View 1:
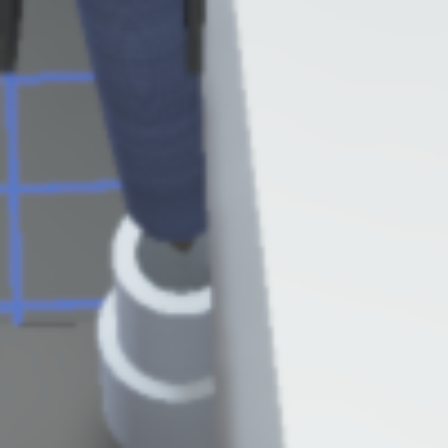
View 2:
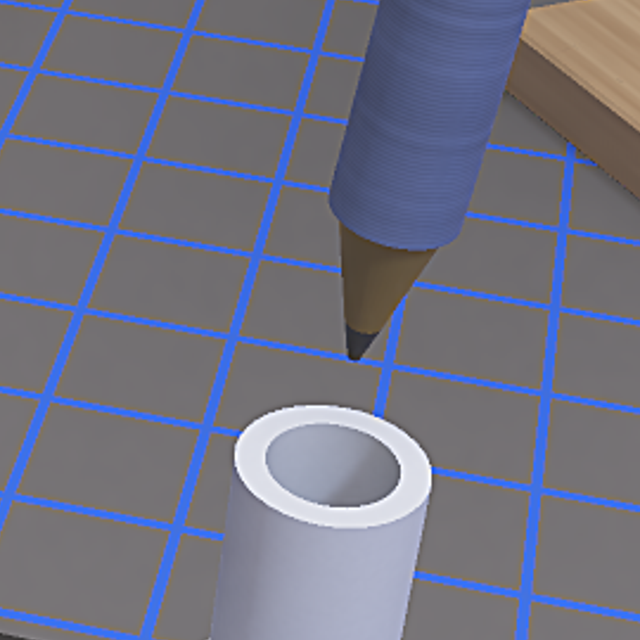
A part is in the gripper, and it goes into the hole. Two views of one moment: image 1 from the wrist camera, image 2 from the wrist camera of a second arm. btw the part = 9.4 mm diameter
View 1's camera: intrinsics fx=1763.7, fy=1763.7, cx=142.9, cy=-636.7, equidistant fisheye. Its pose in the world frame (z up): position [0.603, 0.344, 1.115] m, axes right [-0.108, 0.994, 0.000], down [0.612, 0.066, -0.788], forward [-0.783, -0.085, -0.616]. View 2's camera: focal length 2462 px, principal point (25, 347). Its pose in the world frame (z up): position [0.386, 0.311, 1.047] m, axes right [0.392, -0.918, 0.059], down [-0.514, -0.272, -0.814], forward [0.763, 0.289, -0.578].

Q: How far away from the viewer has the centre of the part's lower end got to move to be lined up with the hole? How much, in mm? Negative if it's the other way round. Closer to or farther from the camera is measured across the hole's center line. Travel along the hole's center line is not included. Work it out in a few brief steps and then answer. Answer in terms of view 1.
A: View 1: bottom at (184, 249), hole at (181, 252)
View 2: bottom at (353, 357), hole at (333, 464)
Let g be the gap along the axis, d the offset away from view 1's camera, and s the offset to the right in view 1
s ≈ 0.2 mm
In view 1 it looks 0.4 mm out along the axis: 0.39 g + 0.92 d = 0.4
In view 2 it looks 7.9 mm out along the axis: 0.8 g - 0.6 d + 0.09 s = 7.9
Solving: g = 7.7 mm, d = -2.8 mm
=> 2.8
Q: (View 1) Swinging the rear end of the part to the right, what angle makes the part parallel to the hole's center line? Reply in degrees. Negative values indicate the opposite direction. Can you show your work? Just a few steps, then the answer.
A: Bottom at (184, 249)
30 mm back along its center line: (159, 118)
If it were straight, that would be at (190, 115)
The difference has a component of 30.9 px to the left
At about 11.59 px/mm, that's 30.9 / 11.59 = 2.7 mm
Its rear end leans asin(2.7 / 30) = 5° that way, so its bottom points to the right
=> 5
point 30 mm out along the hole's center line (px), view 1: (187, 126)
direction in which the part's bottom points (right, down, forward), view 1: [0.09, 0.78, 0.62]
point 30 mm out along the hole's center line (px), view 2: (393, 105)
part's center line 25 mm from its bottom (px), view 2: (438, 56)
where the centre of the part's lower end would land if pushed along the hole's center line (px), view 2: (339, 442)
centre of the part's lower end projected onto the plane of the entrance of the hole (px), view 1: (182, 277)
